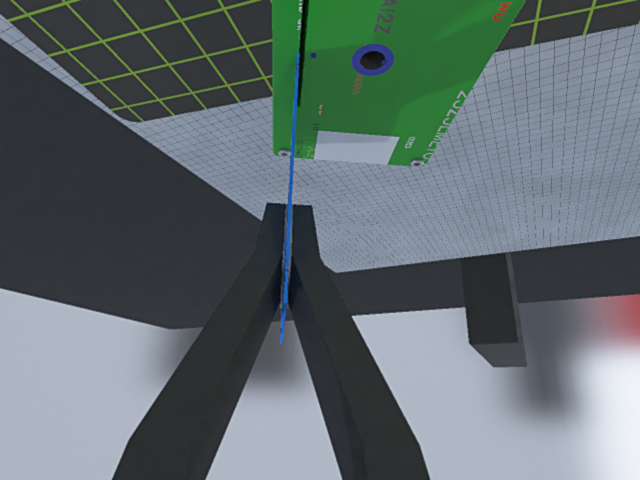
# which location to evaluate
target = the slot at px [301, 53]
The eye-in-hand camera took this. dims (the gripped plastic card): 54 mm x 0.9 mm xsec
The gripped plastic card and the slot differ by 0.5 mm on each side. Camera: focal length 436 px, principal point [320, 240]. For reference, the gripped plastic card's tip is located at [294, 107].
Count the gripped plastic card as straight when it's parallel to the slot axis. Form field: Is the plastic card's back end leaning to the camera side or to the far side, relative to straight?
The back end leans 2.2° to the camera side.

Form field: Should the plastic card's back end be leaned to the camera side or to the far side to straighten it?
The back end should be leaned 2.2° to the far side.

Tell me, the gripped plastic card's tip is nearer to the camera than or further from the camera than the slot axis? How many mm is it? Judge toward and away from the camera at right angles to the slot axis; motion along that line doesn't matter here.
Further, 26 mm
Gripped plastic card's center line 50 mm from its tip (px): [288, 222]
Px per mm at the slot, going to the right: 3.0
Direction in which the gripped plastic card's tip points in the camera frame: [0.02, -0.91, 0.41]
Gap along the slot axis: 1 mm
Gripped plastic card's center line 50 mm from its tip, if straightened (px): [287, 225]
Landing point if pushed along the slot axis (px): [294, 105]
